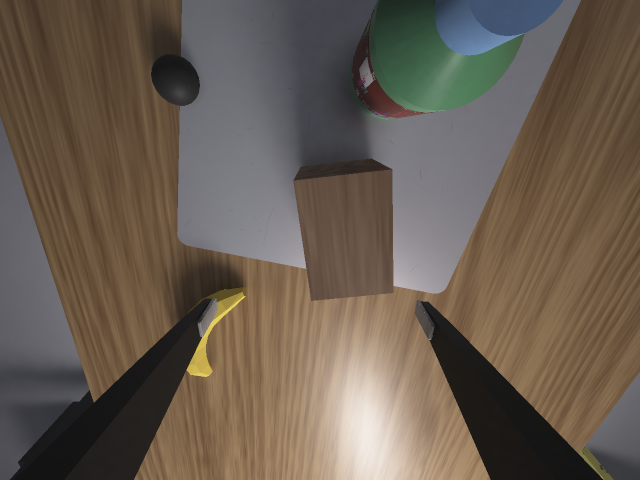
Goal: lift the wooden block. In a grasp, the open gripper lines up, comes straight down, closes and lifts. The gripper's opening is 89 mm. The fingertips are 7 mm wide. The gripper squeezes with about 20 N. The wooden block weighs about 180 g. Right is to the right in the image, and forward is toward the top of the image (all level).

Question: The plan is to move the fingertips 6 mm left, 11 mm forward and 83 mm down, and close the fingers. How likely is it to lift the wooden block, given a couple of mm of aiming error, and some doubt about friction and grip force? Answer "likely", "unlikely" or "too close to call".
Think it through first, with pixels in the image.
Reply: Open fingertips: [247, 221] and [370, 223]
Their height above the table: 36 mm
Way in: a finger hits the wooden block at [379, 242].
Answer: unlikely

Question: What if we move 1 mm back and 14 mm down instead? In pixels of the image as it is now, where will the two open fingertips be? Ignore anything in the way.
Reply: [227, 289] and [405, 291]

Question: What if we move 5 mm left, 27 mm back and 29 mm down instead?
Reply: [233, 312] and [384, 314]
